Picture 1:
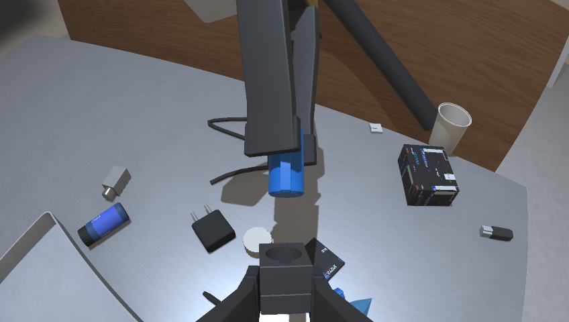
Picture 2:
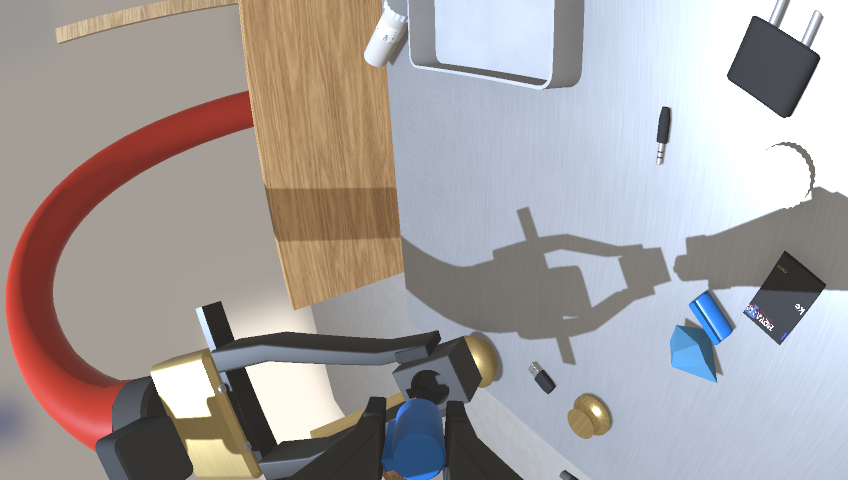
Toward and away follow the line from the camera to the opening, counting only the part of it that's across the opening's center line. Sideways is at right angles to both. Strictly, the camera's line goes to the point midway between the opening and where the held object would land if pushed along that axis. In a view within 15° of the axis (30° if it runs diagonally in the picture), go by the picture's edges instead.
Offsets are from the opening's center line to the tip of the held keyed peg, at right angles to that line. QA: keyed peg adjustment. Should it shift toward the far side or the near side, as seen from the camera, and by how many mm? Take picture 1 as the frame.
Near side, 5 mm

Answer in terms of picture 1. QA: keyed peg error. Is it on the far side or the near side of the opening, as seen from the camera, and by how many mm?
Far side, 5 mm

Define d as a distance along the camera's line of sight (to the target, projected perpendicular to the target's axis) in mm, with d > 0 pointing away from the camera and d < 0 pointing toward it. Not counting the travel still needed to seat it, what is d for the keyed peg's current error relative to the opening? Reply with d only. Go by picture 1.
5

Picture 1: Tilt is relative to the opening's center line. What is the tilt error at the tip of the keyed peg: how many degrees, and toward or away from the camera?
21° toward the camera

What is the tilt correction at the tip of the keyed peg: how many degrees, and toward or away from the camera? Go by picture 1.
21° away from the camera

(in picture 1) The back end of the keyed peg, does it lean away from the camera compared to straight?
Yes

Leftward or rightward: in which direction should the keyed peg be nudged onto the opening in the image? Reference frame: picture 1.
Leftward
